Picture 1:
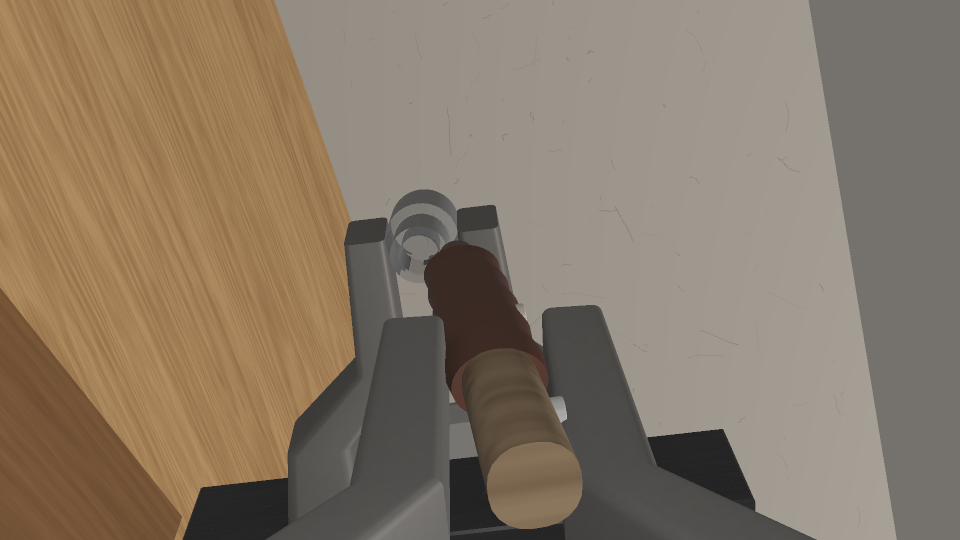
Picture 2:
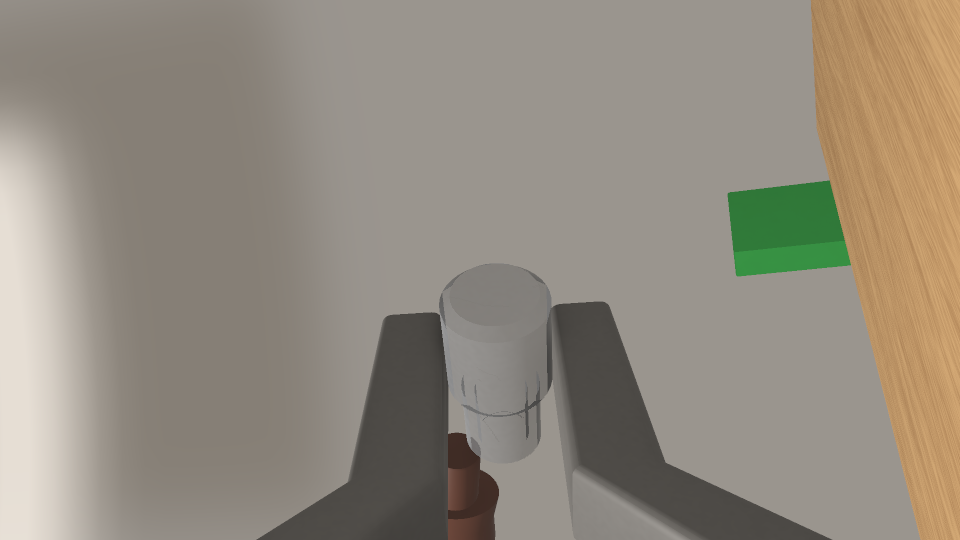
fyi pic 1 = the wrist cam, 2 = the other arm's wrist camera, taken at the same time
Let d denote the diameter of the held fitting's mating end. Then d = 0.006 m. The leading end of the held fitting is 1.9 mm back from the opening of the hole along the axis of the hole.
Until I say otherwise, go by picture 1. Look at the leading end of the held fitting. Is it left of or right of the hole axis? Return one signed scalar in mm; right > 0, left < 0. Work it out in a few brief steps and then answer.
Leading end at [457, 258], hole at [419, 255]
Gap along the axis ≈ 1.9 mm
Pushed straight in, it lands at [457, 255]
Its miss has a component of 37.9 px right
Scale that way ≈ 6.32 px/mm
Offset = 37.9 / 6.32 = 6.0 mm
=> 6.0

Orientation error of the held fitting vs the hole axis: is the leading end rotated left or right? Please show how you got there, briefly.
Leading end at [457, 258]
50 mm back along its center line: [497, 376]
If it were straight, that would be at [452, 376]
The difference has a component of 44.5 px right
At about 9.15 px/mm, that's 44.5 / 9.15 = 4.9 mm
Its rear end leans asin(4.9 / 50) = 6° that way, so its leading end points left
=> Left
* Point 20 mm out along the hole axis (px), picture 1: [412, 291]
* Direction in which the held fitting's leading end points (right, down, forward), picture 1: [-0.11, -0.27, 0.96]
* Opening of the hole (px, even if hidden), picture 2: [503, 433]
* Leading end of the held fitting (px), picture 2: [456, 450]
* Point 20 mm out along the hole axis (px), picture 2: [509, 524]
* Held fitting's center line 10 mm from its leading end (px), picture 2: [455, 498]
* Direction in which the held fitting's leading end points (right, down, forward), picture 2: [0.04, -0.75, -0.66]
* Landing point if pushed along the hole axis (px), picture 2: [455, 440]
